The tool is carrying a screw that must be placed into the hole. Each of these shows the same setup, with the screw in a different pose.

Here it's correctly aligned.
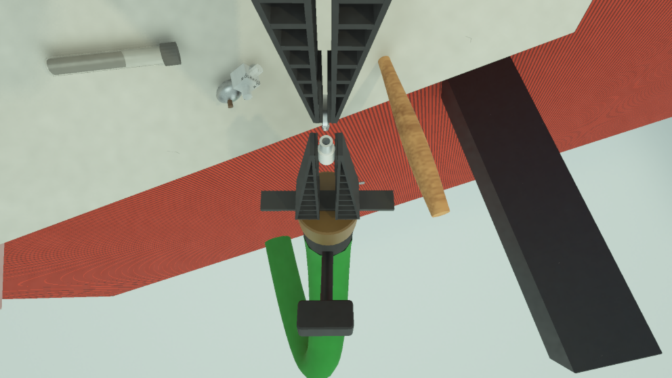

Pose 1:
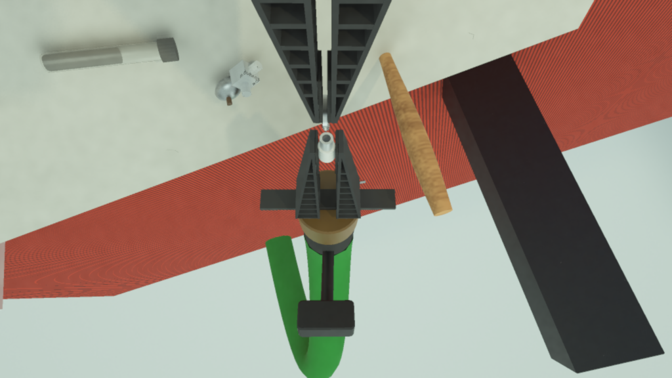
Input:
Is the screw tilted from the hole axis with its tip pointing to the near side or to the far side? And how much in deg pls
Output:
0°
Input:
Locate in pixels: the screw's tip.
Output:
(326, 127)
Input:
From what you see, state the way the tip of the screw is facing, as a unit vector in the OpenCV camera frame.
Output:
[-0.01, 0.33, 0.94]

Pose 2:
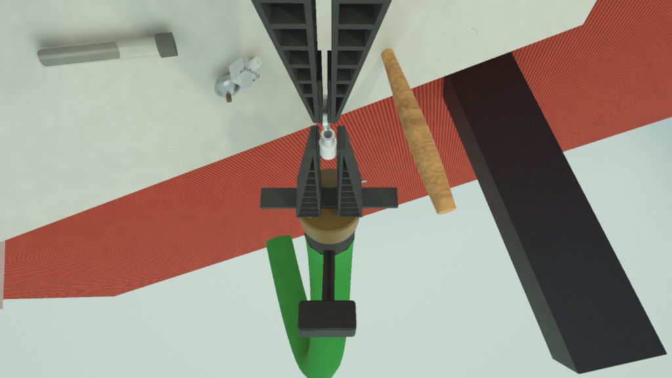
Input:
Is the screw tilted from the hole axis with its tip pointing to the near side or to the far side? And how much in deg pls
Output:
0°
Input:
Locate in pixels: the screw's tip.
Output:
(326, 128)
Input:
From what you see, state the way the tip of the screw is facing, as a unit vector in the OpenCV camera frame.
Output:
[0.00, 0.33, 0.94]

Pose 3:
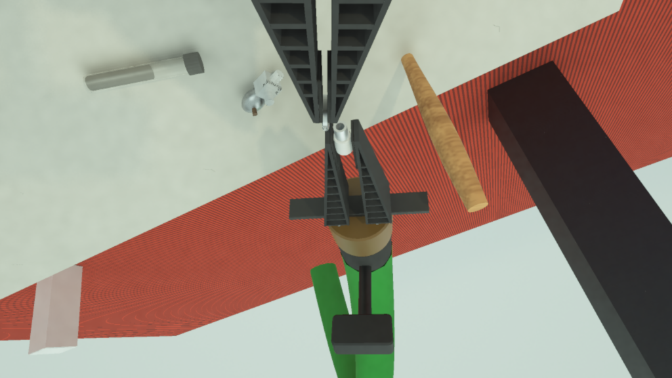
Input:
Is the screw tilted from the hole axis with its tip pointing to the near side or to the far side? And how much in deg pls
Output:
7° to the far side
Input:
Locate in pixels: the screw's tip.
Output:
(325, 128)
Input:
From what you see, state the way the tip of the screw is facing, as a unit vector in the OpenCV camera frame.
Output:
[-0.02, 0.33, 0.94]

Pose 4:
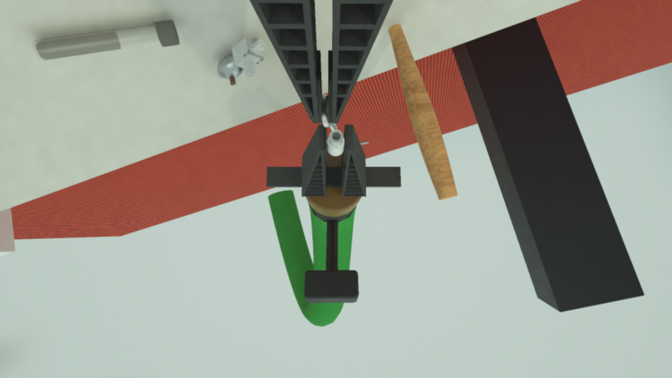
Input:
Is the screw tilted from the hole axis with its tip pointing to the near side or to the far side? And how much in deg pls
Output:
10° to the near side
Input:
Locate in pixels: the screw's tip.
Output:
(334, 128)
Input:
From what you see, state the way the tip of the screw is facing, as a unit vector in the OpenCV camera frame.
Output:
[0.21, 0.34, 0.92]

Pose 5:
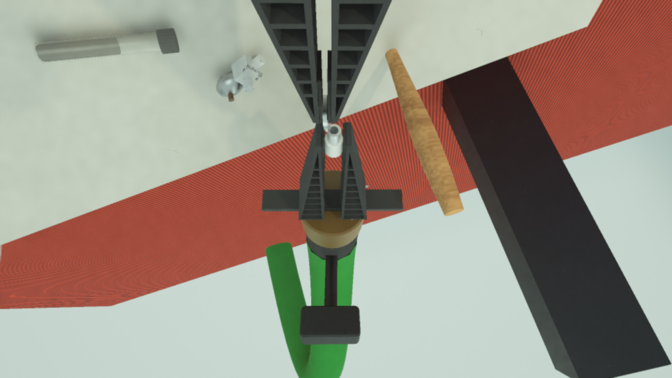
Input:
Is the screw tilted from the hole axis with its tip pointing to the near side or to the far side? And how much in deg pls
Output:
0°
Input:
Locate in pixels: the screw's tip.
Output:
(327, 128)
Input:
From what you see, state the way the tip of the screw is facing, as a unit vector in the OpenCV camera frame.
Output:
[0.02, 0.35, 0.94]

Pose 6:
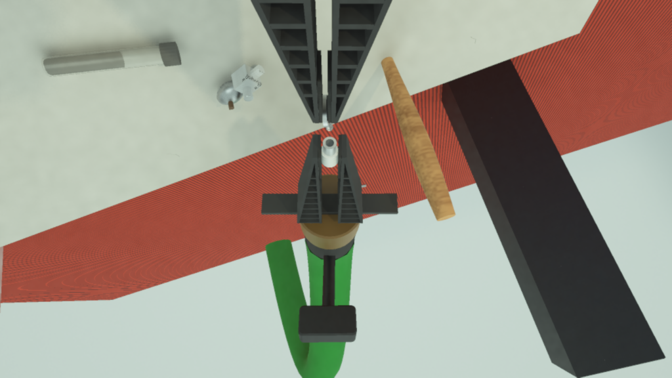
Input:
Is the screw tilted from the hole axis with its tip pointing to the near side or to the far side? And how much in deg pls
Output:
0°
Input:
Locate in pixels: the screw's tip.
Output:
(329, 128)
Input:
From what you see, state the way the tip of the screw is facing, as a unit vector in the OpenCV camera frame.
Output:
[0.09, 0.33, 0.94]

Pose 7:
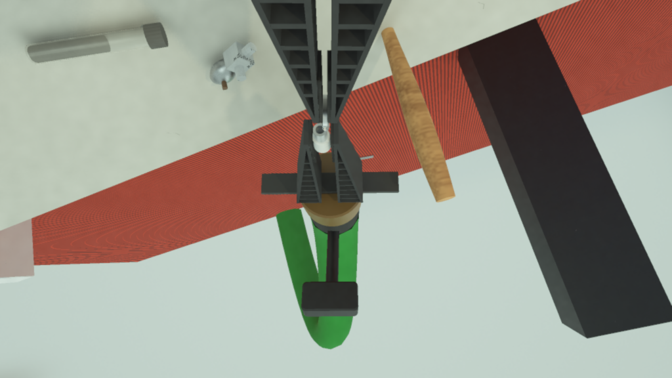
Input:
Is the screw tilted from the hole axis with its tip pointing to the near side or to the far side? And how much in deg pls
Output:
5° to the near side
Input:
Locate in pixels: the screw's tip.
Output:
(325, 128)
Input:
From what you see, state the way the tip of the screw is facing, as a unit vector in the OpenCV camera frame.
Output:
[-0.02, 0.33, 0.94]
